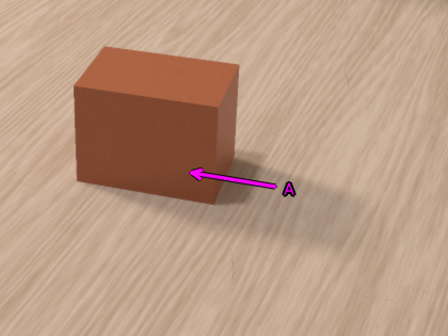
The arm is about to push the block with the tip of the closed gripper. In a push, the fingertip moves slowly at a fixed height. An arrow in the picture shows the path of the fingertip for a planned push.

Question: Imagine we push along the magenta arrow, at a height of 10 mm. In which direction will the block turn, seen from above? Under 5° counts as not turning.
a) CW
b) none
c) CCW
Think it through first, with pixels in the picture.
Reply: The push goes from (274, 186) to (192, 172).
In the picture, it goes mostly left.
The center of mass is at (157, 123). Projected to the push's height, it's at (157, 148).
The push's line passes below the center of mass.
Pushing left, below the center of mass, turns it clockwise.
Answer: a
